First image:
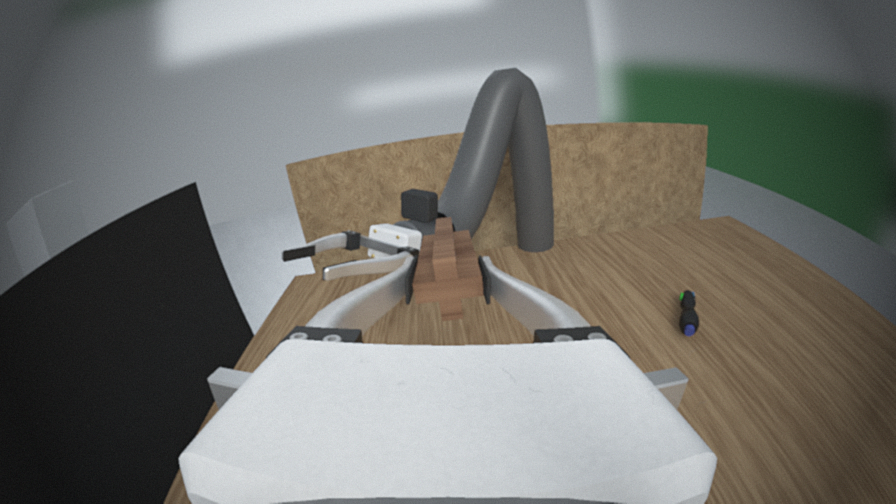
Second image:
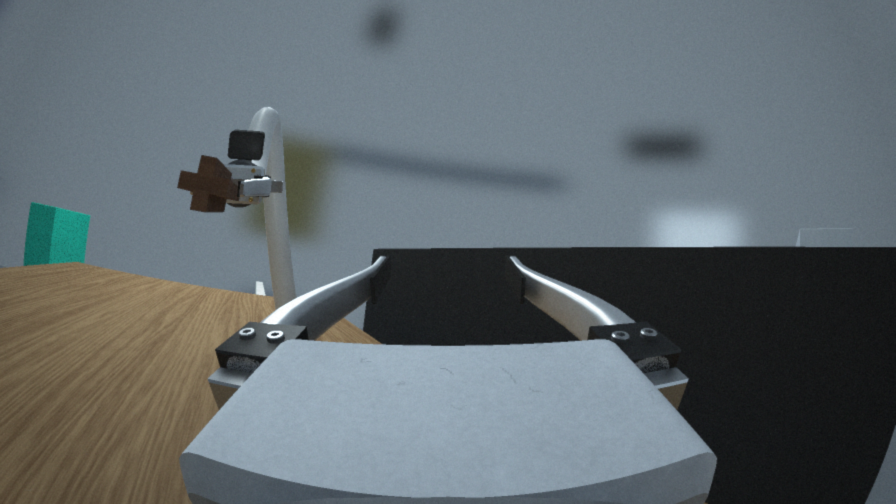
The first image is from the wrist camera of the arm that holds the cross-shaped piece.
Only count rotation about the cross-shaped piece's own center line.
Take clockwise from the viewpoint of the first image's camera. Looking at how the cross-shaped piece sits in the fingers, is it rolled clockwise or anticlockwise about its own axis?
Anticlockwise
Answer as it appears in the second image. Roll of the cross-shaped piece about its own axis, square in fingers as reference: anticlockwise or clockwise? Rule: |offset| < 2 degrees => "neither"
Clockwise
